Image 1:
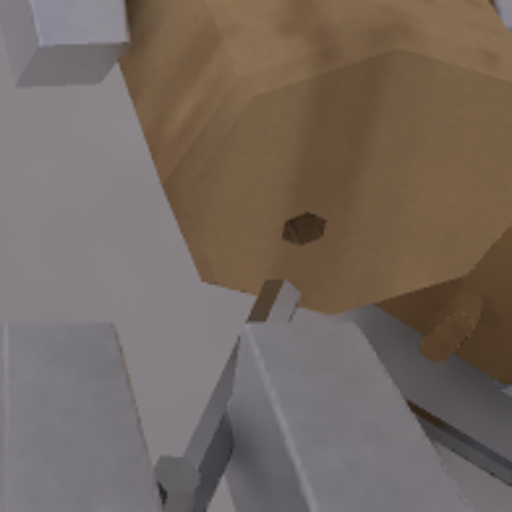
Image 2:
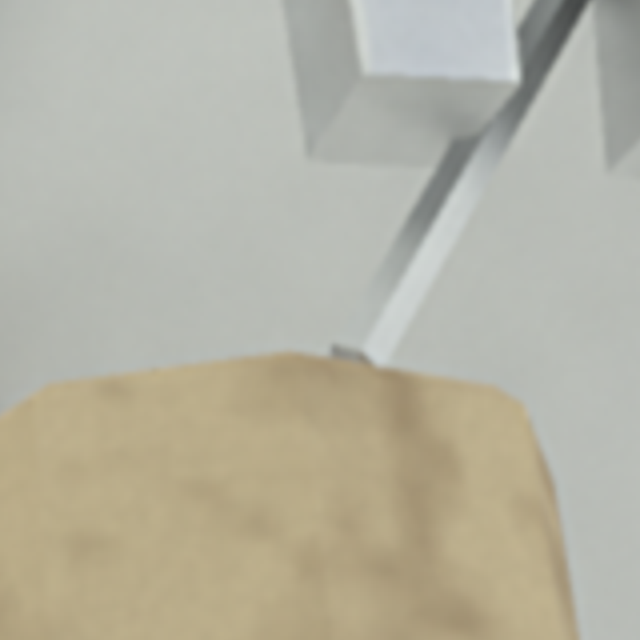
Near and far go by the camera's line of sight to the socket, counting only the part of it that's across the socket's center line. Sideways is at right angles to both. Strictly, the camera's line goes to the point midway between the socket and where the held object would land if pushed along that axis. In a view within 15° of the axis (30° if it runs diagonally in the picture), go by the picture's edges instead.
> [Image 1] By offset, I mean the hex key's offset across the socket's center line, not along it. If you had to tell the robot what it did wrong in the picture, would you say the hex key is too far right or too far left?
I'd say it's too far left.
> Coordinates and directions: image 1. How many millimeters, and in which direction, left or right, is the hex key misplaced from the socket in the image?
3.6 mm, left
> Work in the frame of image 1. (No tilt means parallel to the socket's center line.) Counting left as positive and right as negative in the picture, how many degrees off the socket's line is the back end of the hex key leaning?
30°
